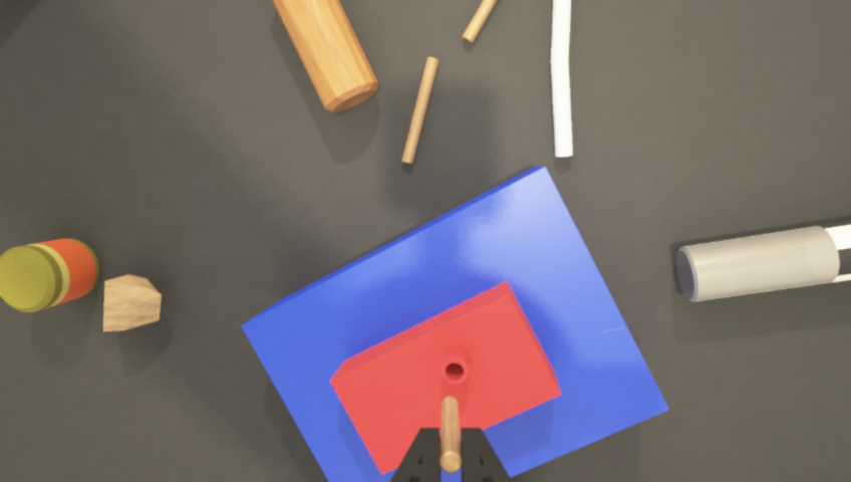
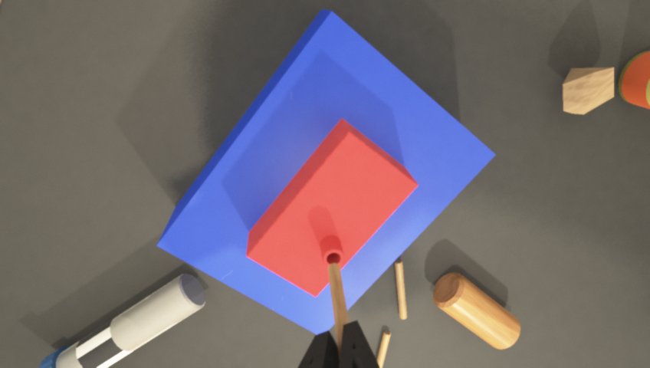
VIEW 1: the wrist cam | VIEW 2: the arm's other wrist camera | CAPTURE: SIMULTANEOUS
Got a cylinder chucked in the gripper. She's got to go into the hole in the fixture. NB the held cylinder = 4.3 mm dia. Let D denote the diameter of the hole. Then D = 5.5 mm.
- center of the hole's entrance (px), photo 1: (454, 371)
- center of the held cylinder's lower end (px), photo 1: (450, 403)
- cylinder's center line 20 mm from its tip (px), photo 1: (450, 428)
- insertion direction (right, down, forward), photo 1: [0.12, -0.14, 0.98]
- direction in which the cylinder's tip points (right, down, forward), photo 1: [0.04, 0.00, 1.00]
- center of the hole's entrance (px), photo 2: (333, 258)
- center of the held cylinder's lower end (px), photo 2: (333, 267)
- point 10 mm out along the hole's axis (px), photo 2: (337, 274)
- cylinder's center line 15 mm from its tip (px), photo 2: (338, 300)
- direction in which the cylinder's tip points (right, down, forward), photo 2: [-0.09, -0.53, 0.84]
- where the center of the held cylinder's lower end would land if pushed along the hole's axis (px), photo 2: (329, 248)
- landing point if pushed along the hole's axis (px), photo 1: (452, 386)

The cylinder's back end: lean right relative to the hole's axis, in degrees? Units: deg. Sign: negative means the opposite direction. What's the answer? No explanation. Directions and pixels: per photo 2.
-3

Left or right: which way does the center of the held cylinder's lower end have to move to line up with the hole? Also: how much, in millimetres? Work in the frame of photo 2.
0.6 mm right

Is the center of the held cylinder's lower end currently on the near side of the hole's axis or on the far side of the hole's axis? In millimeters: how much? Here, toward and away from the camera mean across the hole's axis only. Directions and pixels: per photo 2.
4.7 mm to the near side

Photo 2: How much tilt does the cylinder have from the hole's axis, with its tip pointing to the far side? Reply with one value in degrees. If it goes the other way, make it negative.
-9

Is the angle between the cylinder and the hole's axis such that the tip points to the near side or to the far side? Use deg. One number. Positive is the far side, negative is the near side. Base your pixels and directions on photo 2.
-9
